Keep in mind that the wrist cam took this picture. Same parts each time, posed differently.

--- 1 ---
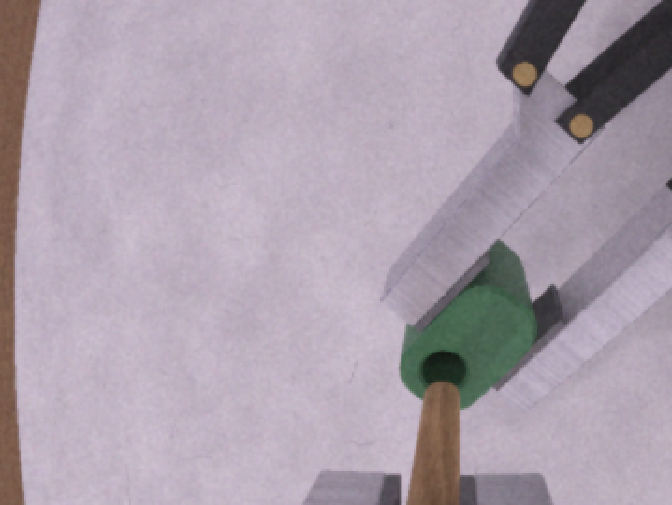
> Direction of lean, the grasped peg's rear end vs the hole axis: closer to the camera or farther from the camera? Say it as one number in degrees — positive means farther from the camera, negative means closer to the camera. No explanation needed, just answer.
-13
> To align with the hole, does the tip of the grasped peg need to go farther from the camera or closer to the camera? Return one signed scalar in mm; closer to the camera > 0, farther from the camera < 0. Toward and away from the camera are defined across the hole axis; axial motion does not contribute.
5.4
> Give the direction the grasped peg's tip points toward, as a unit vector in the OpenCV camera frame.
[0.01, -0.16, 0.99]

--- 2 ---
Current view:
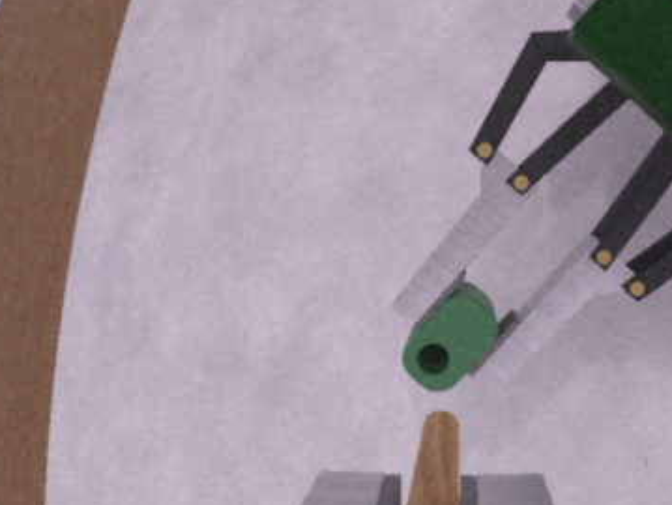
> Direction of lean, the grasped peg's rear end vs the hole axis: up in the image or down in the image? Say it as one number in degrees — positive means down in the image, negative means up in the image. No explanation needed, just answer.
-5
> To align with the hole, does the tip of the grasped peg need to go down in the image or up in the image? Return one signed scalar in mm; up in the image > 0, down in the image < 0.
0.1
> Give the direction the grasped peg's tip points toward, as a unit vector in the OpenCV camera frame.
[0.01, -0.04, 1.00]

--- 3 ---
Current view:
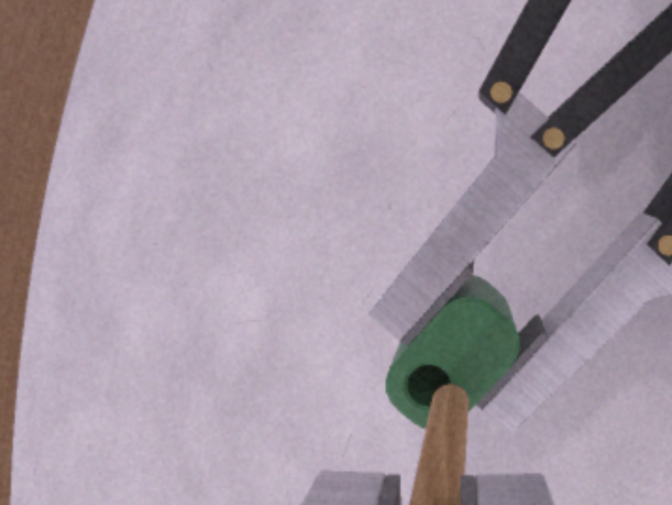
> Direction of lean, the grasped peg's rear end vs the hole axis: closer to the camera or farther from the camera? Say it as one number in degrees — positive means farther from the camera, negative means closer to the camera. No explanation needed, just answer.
0
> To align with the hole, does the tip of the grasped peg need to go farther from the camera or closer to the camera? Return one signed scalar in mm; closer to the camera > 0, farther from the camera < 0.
1.9
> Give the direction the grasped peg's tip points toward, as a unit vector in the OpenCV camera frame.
[0.04, -0.15, 0.99]

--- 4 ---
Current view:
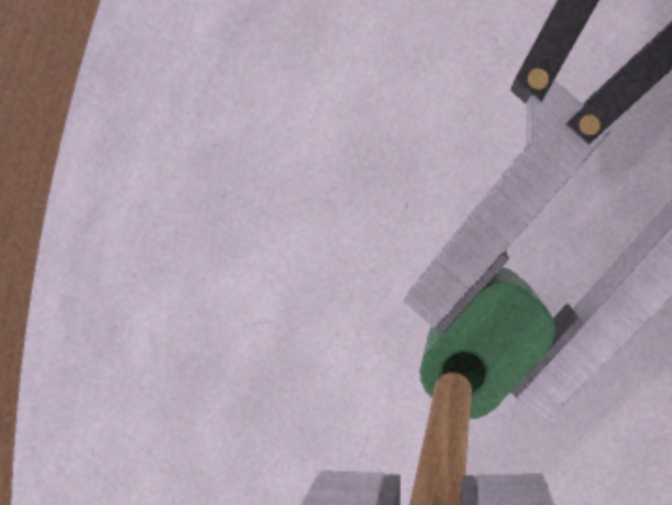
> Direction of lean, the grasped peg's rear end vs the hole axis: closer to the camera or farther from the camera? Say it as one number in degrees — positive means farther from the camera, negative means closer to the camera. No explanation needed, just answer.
4
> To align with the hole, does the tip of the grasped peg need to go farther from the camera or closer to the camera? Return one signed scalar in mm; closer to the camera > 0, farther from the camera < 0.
2.9
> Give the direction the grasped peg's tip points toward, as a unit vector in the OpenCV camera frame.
[0.05, -0.19, 0.98]

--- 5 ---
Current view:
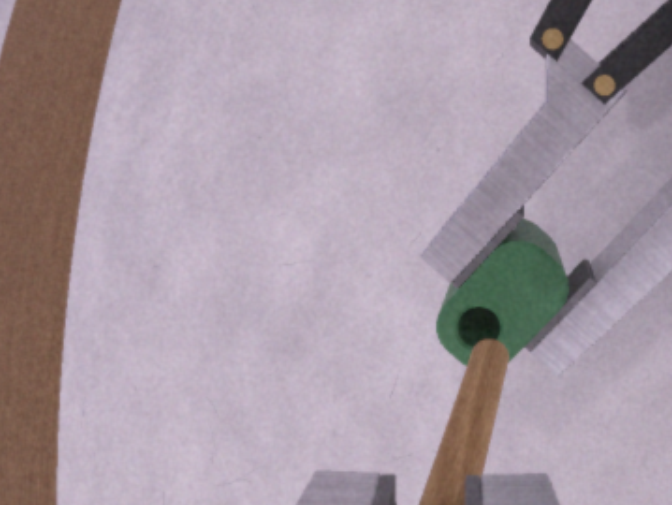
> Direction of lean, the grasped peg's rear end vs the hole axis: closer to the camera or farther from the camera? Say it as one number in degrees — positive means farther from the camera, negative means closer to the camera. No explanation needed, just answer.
6
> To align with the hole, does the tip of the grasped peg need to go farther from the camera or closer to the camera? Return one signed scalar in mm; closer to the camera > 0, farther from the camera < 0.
2.4
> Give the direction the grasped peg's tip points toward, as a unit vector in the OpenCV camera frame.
[0.17, -0.33, 0.93]

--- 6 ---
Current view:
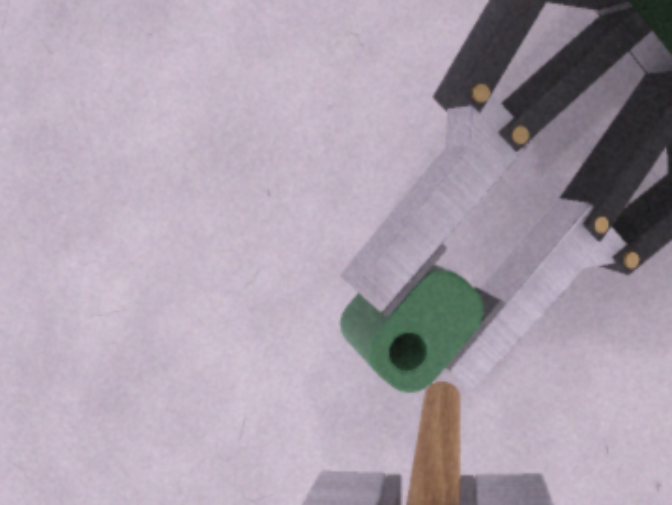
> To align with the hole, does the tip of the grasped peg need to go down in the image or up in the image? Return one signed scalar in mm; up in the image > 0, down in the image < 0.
4.6
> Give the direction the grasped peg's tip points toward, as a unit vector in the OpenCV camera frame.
[0.01, -0.16, 0.99]

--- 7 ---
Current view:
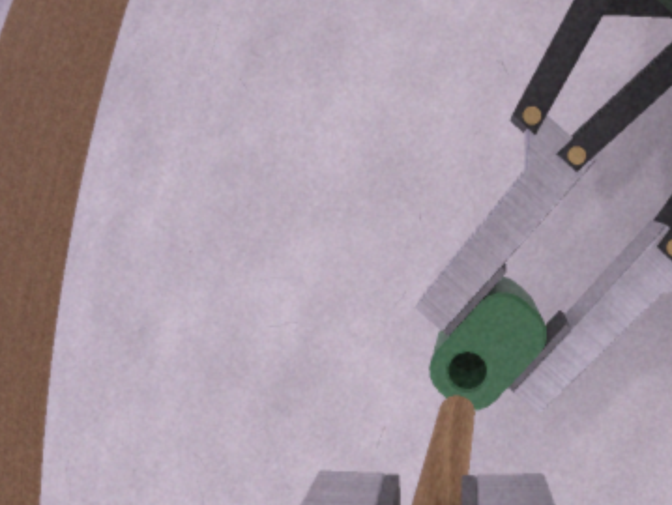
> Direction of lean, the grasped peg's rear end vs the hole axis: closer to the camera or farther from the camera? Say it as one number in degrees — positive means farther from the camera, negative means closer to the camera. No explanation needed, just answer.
-2
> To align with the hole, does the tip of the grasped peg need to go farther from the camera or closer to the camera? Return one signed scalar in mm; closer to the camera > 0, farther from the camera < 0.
3.0
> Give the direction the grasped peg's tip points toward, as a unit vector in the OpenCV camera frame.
[0.06, -0.10, 0.99]

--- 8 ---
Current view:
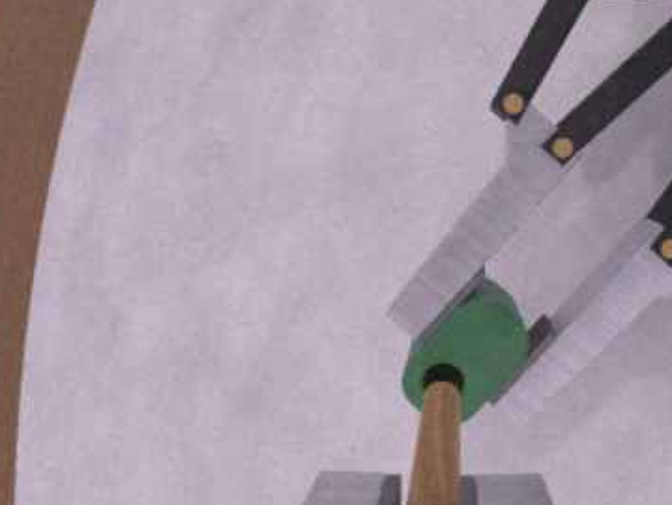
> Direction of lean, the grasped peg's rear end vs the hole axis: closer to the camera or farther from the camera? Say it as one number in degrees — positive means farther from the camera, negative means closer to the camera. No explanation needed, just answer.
0
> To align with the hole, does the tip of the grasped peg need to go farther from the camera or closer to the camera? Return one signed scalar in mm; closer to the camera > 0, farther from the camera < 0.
0.0
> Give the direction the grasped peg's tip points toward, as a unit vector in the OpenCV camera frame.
[0.01, -0.16, 0.99]
